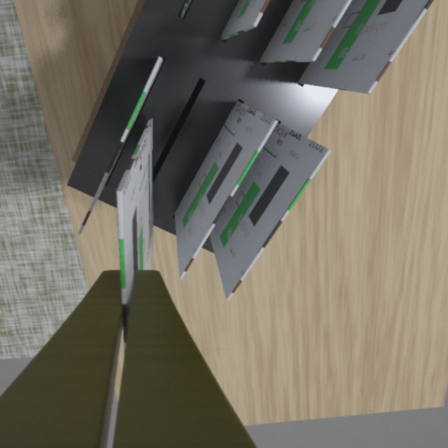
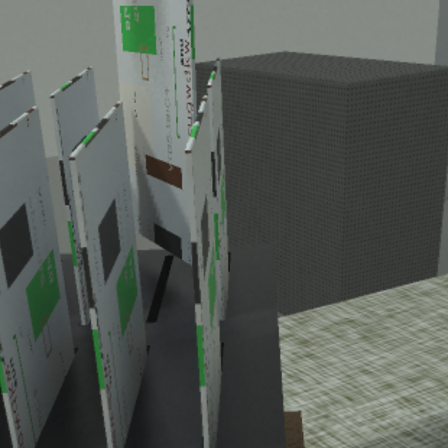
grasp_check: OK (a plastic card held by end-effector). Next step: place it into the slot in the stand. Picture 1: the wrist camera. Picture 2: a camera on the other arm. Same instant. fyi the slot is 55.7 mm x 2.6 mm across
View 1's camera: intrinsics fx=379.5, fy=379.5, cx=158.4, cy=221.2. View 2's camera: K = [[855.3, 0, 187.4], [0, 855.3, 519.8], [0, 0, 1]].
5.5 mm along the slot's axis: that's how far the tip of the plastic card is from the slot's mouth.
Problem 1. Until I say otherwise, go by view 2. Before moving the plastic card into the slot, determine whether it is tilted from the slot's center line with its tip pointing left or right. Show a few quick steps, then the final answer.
Tip at [162, 247]
50 mm back along its center line: [151, 48]
If it were straight, that would be at [146, 49]
The difference has a component of 5.2 px right
At about 3.93 px/mm, that's 5.2 / 3.93 = 1.3 mm
Its rear end leans asin(1.3 / 50) = 1° that way, so its tip points left
So: left
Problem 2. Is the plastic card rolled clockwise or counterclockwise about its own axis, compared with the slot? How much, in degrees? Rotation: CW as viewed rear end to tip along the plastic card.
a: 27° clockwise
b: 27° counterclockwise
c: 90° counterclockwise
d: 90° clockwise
b
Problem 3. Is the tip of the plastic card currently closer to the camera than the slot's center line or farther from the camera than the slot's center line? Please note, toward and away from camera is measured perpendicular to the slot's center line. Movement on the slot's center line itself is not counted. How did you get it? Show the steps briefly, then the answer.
Tip at [162, 247], slot at [161, 285]
Gap along the axis ≈ 5.5 mm
Pushed straight in, it lands at [164, 266]
Its miss has a component of 18.8 px farther from the camera
Scale that way ≈ 1.11 px/mm
Offset = 18.8 / 1.11 = 16.9 mm
So: farther
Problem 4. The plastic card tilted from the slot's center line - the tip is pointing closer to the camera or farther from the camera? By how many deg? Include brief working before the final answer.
If it were straight, the plastic card would be seen about 74° from end-on
It's seen about 76° from end-on
Its rear end leans 76 - 74 = 2° farther from the camera, so its tip points closer to the camera
So: closer, 2°
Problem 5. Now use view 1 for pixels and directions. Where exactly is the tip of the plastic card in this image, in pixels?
[152, 185]
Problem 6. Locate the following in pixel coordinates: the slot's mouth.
[169, 144]
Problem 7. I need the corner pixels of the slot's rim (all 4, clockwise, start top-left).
[199, 77], [206, 80], [142, 203], [137, 201]
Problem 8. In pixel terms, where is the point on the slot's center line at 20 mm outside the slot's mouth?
[170, 155]
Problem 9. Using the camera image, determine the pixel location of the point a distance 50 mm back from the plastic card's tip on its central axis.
[140, 239]
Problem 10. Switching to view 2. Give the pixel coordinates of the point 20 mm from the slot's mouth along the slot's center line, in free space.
[155, 210]
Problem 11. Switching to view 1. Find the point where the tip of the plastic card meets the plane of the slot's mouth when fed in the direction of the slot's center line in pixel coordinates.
[152, 181]
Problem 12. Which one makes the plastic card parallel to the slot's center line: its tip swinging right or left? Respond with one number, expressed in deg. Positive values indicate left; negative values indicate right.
2
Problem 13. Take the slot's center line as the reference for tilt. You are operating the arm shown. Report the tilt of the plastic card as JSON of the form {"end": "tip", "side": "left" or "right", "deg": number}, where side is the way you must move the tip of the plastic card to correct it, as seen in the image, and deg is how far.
{"end": "tip", "side": "left", "deg": 2}
